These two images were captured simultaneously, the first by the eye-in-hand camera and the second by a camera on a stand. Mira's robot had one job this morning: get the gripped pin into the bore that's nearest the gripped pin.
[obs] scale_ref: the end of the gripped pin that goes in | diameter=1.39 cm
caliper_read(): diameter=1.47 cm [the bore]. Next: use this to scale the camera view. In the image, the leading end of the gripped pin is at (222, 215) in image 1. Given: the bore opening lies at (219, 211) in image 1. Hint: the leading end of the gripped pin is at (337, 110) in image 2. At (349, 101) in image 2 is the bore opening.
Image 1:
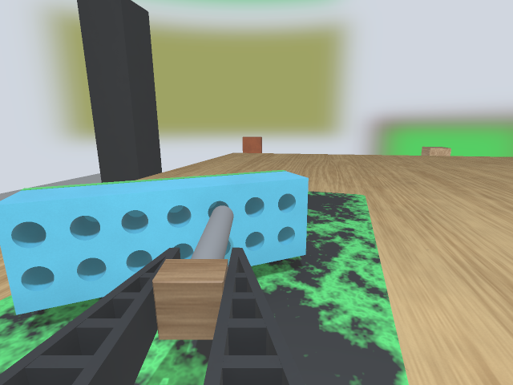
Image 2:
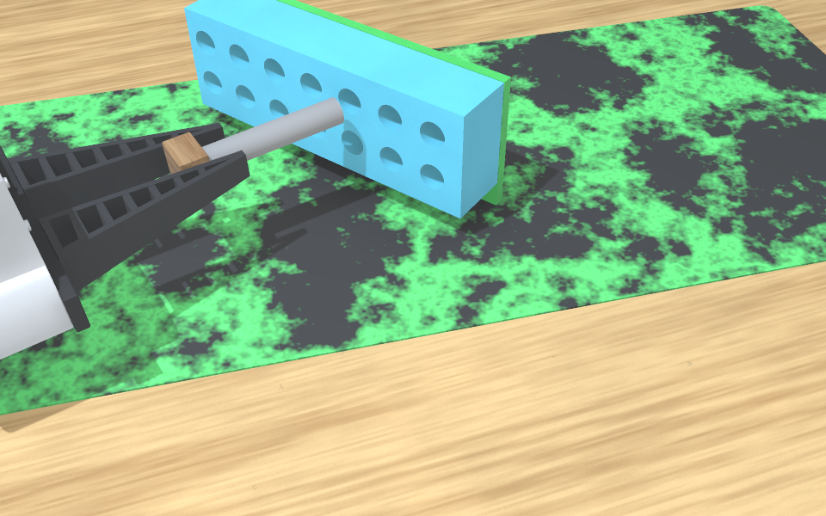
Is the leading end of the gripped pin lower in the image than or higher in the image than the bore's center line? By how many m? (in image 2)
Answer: 0.000 m

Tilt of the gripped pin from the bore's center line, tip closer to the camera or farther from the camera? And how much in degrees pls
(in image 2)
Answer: 17.4 degrees closer

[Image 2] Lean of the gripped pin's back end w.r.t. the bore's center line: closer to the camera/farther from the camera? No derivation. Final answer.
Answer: Farther
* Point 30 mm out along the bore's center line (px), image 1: (232, 226)
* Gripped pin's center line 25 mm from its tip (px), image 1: (217, 232)
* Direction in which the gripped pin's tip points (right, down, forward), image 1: [0.00, -0.25, 0.97]
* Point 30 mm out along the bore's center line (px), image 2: (311, 129)
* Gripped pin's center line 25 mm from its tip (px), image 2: (293, 127)
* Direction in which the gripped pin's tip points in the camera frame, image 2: [0.84, -0.40, 0.36]
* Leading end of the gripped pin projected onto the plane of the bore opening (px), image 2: (349, 101)
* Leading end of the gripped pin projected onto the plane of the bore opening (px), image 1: (218, 211)

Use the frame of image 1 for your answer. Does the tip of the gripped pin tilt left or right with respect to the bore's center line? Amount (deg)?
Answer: 22.0 degrees right
